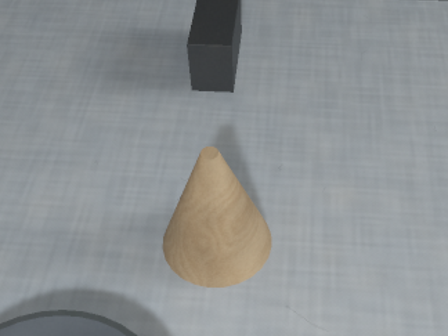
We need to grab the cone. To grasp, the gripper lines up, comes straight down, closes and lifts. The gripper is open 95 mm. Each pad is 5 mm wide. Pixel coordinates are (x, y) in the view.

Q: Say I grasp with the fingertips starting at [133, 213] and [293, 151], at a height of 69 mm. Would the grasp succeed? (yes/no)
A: no
